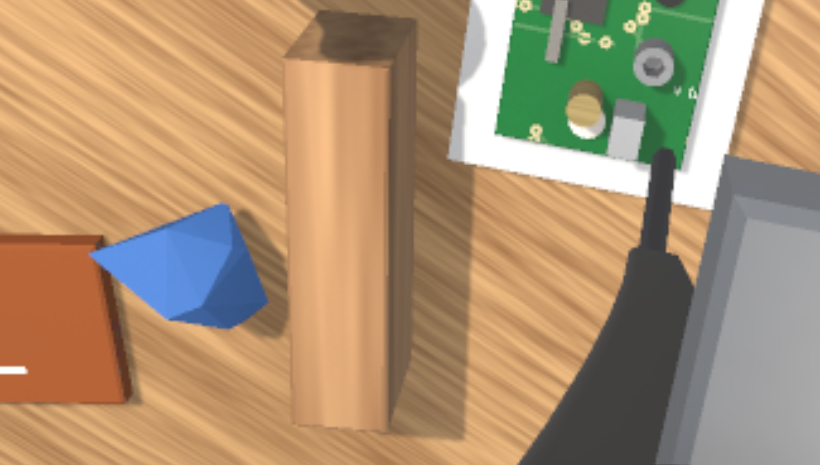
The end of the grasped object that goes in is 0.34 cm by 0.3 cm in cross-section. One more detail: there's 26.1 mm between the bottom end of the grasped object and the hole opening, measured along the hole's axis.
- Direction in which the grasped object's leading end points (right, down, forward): [0.06, -0.45, 0.89]
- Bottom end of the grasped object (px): (664, 157)

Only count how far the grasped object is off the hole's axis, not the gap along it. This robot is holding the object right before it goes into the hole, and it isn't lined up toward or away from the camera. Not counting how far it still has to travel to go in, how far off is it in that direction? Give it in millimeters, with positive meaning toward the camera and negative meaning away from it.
-4.6 mm
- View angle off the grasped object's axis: 21 degrees
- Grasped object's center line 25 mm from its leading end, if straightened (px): (662, 230)
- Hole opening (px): (653, 67)
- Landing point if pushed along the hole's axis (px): (666, 95)

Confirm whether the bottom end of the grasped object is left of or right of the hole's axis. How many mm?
Right, 2.3 mm

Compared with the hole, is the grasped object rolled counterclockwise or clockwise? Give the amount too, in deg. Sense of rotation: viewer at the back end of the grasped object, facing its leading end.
Unclear from this view: somewhere between 24 degrees clockwise and 5 degrees counterclockwise. I'd look again from closer, or from another side.

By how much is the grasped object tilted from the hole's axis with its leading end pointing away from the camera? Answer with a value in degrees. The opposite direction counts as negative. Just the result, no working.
+1

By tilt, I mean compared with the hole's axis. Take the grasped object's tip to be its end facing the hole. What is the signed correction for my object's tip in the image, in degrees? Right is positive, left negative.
-2°

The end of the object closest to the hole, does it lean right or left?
It leans right.
